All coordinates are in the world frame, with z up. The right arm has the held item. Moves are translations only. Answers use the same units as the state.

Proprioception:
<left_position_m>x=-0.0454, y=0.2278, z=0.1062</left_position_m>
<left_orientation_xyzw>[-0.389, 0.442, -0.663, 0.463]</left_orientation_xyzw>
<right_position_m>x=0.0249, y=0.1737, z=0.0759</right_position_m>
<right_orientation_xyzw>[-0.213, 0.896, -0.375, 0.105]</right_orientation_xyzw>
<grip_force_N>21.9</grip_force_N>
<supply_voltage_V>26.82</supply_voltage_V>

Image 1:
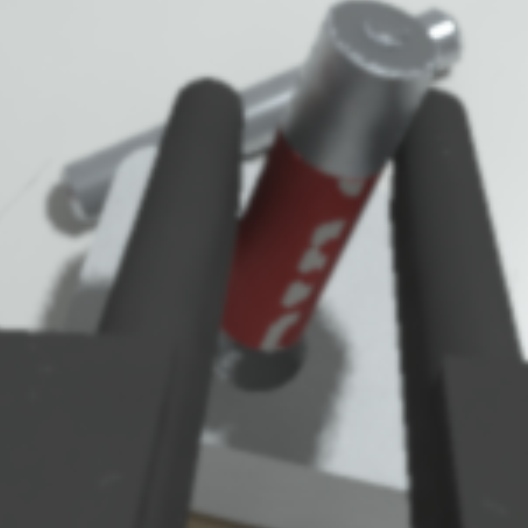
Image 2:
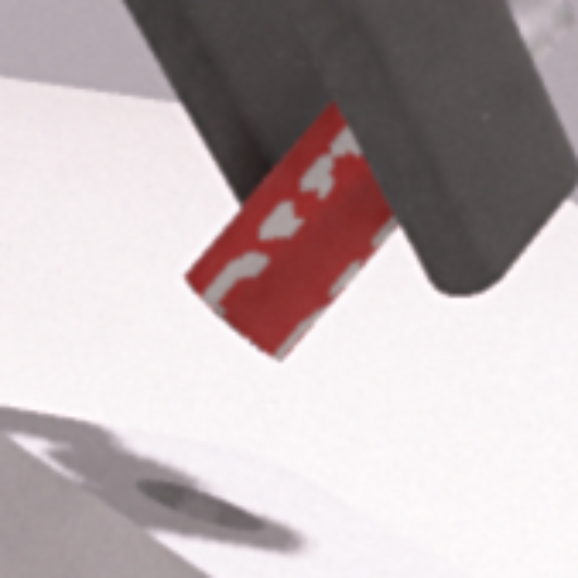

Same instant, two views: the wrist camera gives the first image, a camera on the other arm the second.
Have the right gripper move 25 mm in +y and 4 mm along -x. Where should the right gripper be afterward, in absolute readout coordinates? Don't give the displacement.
x=0.0209, y=0.1987, z=0.0759
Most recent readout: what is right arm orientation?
[-0.213, 0.896, -0.375, 0.105]
